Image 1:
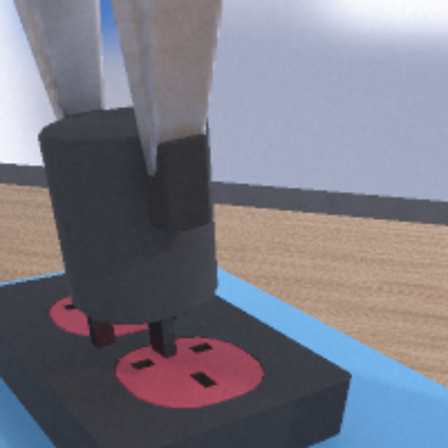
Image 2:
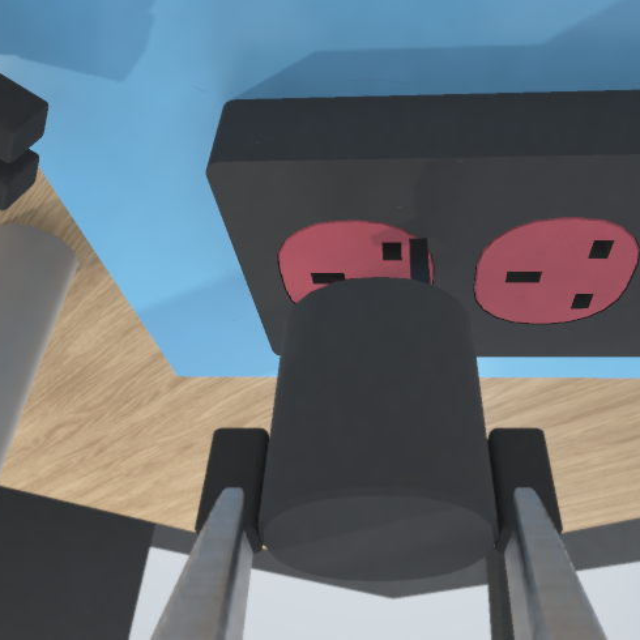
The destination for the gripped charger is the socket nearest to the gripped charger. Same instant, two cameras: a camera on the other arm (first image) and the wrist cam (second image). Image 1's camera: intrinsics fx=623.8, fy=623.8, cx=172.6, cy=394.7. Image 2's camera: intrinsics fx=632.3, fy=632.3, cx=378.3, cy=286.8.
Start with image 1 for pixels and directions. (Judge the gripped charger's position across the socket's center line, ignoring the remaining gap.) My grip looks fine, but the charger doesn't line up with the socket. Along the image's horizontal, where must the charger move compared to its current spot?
To the right of it.
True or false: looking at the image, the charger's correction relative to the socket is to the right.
True
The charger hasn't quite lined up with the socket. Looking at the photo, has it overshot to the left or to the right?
It has overshot to the left.
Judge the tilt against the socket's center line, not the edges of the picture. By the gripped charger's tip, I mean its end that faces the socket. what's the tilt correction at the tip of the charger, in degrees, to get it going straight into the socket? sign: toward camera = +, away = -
+2°
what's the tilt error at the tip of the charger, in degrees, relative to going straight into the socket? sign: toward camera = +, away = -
-2°
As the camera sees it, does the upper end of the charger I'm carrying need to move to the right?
Yes
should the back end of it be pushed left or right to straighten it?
right
